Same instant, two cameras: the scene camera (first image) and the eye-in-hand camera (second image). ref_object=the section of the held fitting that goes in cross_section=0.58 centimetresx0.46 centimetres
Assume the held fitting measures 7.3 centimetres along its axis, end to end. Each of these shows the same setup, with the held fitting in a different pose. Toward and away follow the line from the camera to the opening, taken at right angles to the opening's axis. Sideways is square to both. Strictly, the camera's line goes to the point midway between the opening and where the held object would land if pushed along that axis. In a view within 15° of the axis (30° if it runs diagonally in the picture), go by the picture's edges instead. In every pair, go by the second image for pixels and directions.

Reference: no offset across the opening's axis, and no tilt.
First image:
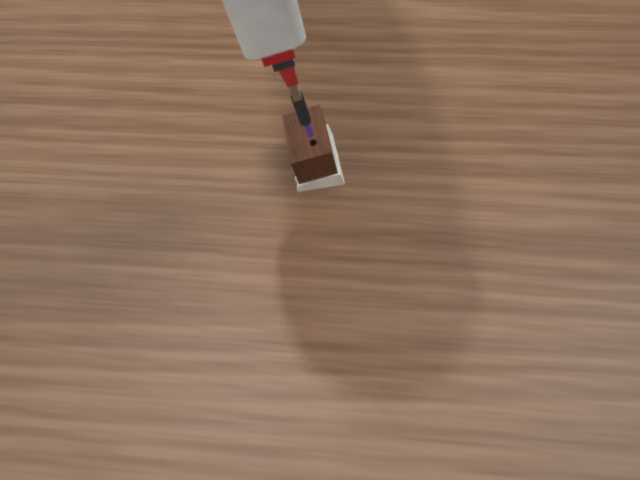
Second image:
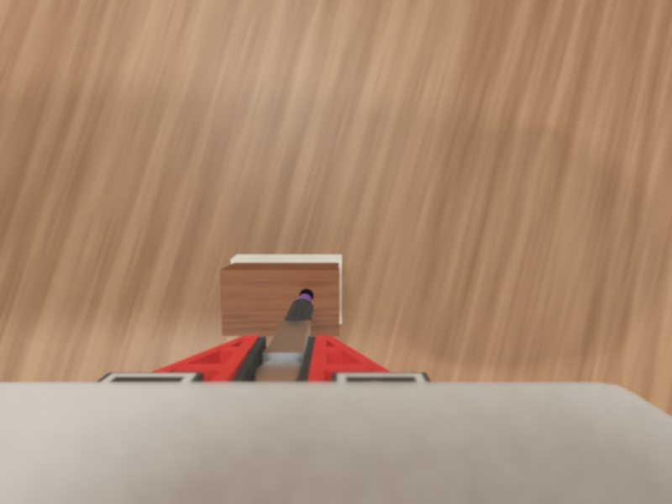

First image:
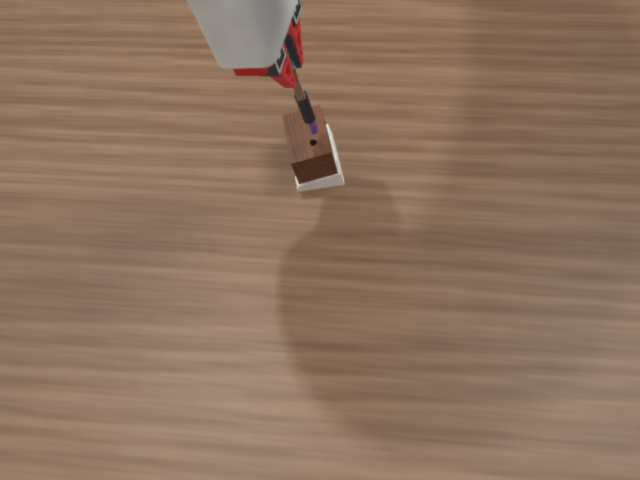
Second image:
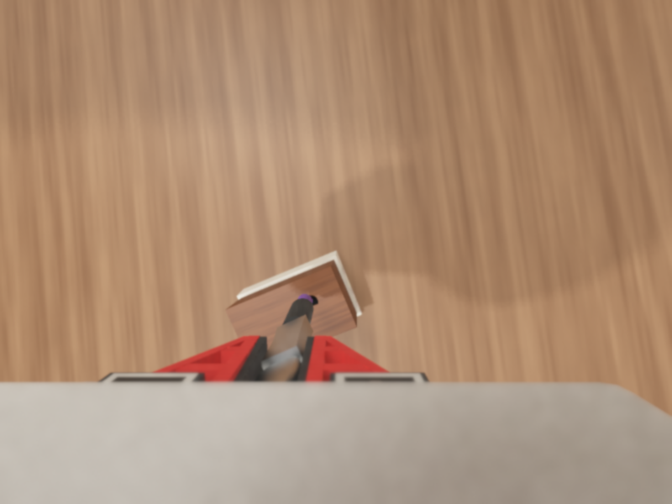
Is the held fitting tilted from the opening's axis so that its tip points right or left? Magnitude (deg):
3° left

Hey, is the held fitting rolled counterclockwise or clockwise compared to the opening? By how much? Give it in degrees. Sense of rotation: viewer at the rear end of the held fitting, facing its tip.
1° counterclockwise

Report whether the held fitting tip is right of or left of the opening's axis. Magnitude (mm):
2.5 mm left
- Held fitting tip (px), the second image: (304, 300)
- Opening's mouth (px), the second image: (311, 302)

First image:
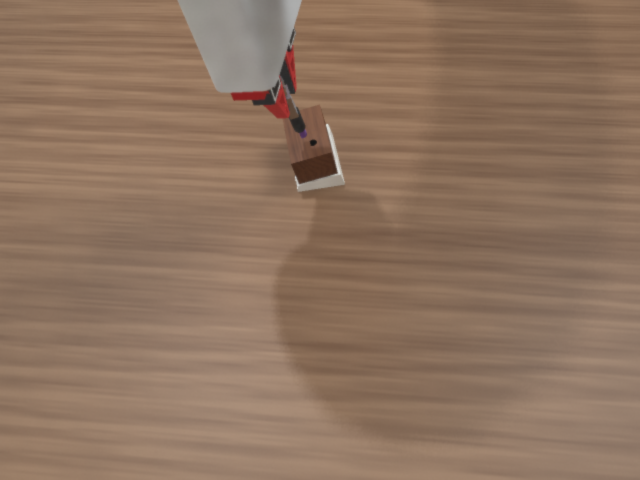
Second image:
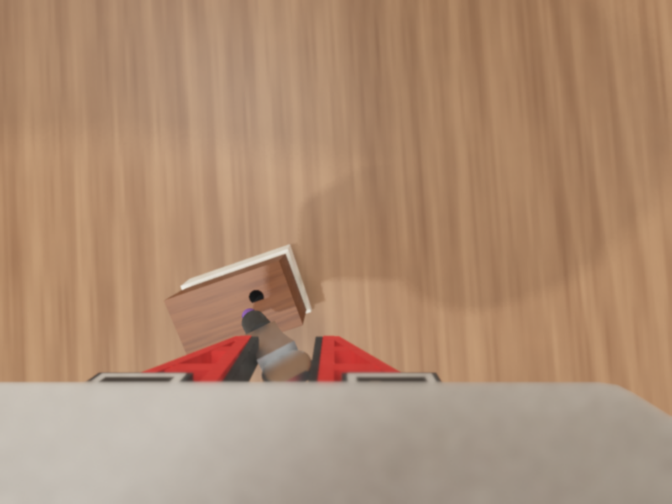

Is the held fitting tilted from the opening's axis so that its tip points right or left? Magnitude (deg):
20° left

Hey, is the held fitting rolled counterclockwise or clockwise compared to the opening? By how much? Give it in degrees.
2° counterclockwise

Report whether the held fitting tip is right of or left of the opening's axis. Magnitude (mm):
1.3 mm left
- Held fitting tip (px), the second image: (249, 315)
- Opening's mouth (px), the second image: (256, 297)

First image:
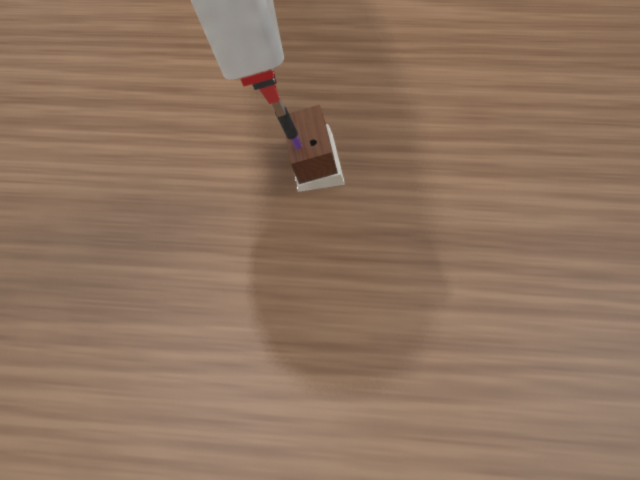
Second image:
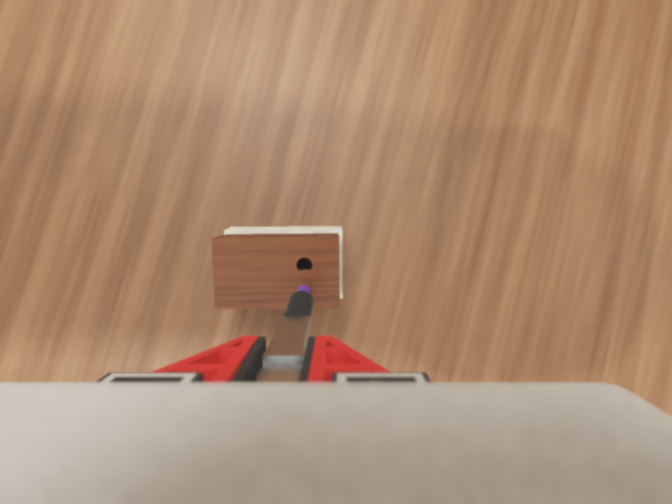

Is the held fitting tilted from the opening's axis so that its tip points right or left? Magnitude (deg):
0°

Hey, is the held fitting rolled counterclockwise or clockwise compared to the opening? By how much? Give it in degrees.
0°

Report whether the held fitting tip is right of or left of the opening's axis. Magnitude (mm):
0.1 mm left
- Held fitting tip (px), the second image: (304, 291)
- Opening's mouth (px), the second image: (304, 265)

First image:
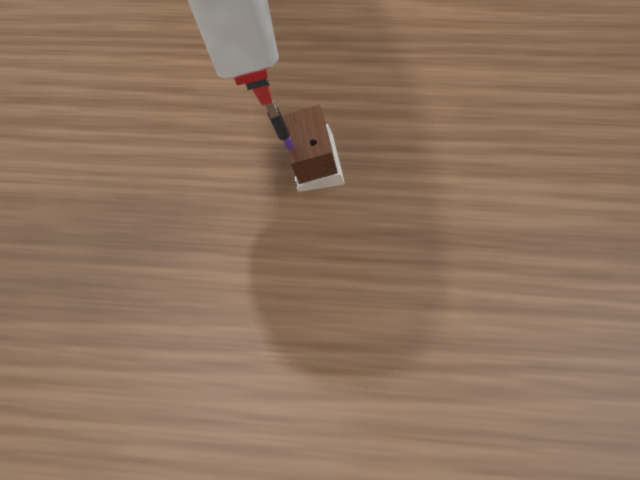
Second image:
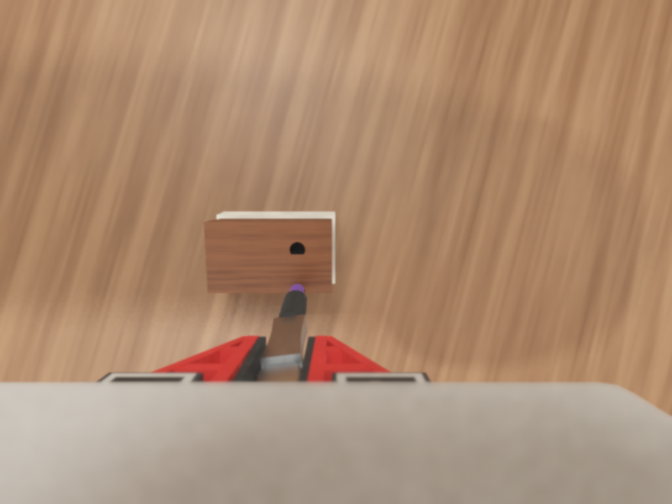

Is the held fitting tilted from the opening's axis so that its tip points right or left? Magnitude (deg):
1° left

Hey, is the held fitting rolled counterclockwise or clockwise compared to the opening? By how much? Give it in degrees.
6° counterclockwise
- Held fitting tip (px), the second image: (297, 290)
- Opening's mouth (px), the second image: (297, 249)
